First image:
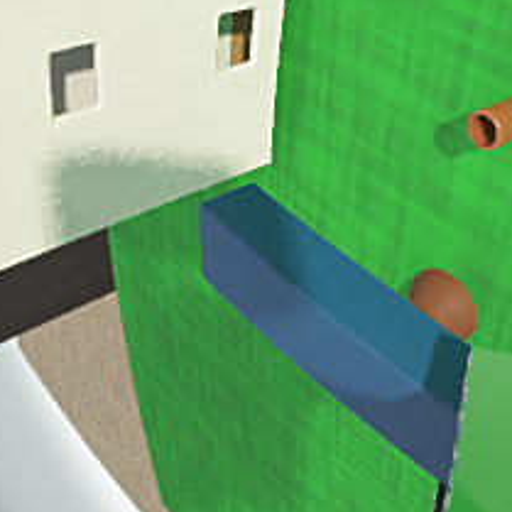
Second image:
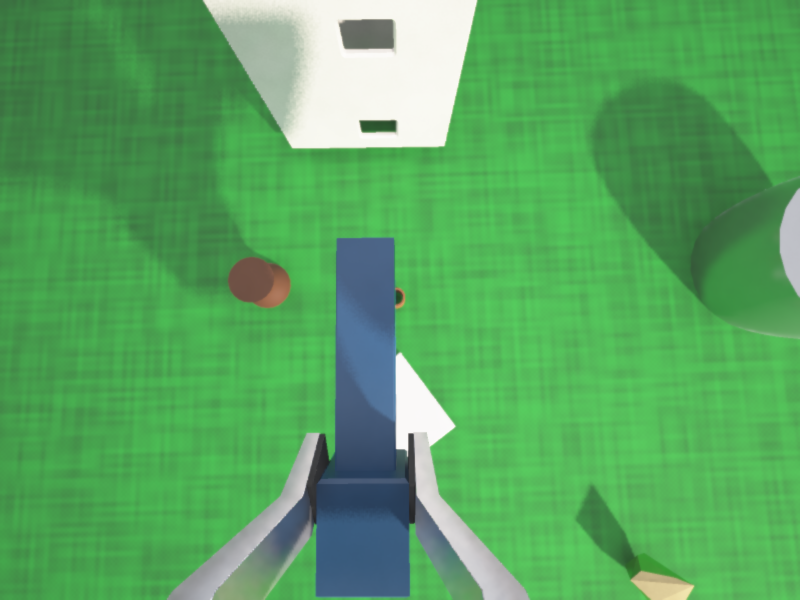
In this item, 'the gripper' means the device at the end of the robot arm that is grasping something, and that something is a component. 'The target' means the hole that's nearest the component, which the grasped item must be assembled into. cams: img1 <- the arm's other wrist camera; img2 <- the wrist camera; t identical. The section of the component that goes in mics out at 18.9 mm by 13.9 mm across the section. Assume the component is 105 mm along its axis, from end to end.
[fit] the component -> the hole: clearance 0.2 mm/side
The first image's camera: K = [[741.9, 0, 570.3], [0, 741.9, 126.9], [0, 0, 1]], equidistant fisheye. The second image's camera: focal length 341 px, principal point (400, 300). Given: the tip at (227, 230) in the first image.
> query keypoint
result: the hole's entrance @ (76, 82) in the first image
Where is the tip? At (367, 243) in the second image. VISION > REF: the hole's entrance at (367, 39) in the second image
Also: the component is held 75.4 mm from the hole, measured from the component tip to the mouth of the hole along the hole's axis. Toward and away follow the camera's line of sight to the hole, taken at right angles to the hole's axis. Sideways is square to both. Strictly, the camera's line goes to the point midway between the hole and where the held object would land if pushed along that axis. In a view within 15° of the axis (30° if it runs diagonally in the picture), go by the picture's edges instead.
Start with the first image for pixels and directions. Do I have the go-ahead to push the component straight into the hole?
Yes. It's lined up and straight, so guide it straight in.
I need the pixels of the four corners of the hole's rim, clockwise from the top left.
(50, 55), (97, 43), (99, 107), (55, 121)
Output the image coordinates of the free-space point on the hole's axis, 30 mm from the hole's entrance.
(124, 132)
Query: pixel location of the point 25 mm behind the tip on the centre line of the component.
(306, 298)
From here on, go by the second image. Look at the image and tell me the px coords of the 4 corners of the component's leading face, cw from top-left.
(335, 238), (394, 237), (395, 247), (343, 248)
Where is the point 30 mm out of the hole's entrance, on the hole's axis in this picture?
(367, 117)
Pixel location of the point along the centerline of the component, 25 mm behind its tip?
(367, 315)
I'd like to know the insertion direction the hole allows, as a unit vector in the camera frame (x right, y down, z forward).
[-0.01, -1.00, 0.09]
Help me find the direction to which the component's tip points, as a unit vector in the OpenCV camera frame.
[-0.01, -1.00, 0.09]
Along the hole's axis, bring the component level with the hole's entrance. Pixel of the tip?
(366, 39)
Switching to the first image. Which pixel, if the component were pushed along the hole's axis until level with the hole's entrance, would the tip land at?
(76, 82)
